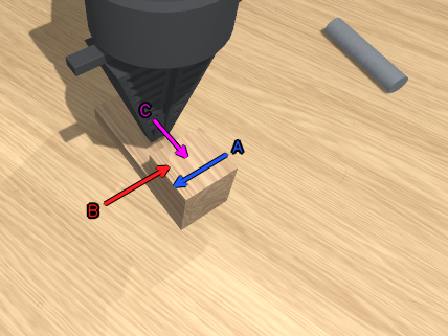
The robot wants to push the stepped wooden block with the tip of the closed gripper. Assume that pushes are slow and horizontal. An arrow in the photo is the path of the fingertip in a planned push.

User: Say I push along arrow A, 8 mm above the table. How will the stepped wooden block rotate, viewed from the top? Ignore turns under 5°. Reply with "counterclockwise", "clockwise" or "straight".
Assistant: clockwise
